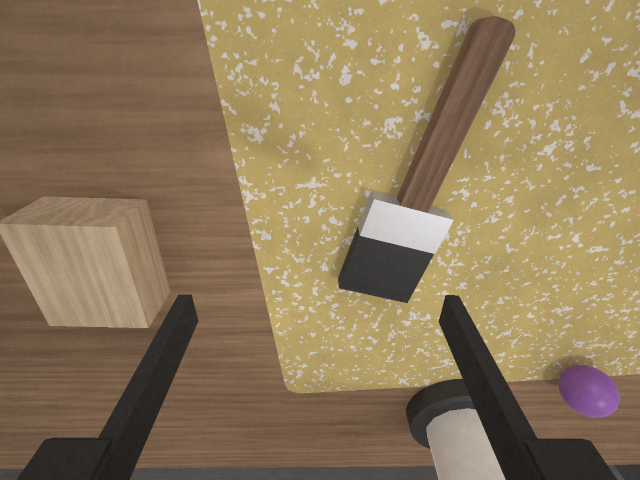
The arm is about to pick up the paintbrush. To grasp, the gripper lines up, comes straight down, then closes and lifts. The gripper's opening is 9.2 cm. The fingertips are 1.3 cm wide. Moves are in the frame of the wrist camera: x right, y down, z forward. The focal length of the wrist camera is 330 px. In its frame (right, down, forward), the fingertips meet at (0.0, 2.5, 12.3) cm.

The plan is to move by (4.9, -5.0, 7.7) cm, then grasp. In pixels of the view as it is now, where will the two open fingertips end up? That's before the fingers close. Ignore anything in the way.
(324, 199) and (475, 200)

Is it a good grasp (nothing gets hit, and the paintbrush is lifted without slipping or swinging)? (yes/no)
yes
